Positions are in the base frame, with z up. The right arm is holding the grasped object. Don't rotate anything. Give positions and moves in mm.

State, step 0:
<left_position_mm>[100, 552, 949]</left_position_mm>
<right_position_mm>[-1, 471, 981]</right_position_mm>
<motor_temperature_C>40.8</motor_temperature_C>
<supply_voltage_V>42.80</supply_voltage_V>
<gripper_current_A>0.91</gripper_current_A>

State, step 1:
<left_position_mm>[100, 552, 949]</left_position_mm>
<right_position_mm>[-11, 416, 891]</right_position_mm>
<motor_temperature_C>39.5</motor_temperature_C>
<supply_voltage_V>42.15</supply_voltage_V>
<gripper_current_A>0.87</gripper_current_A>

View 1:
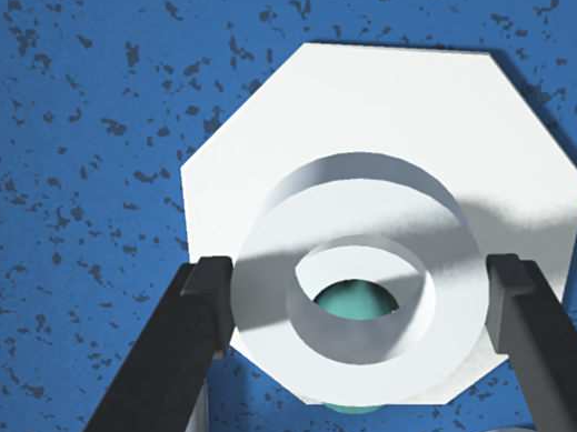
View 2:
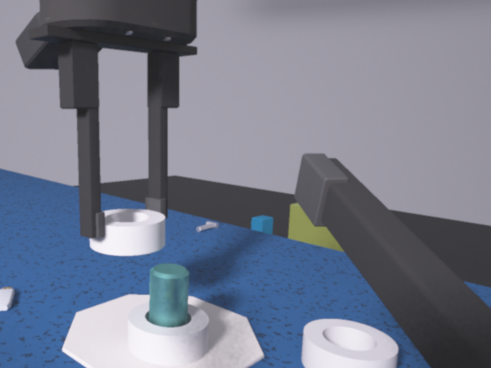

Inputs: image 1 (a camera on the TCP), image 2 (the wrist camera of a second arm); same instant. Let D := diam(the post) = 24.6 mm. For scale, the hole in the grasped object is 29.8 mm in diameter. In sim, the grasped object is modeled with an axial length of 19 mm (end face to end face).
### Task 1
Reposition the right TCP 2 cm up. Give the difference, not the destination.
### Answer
[0, 0, 20]
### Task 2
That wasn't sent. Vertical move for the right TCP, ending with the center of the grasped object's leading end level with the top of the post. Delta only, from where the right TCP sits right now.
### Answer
[0, 0, -7]
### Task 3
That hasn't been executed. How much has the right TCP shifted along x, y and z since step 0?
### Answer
[-10, -55, -90]
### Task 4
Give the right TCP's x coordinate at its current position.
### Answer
-11
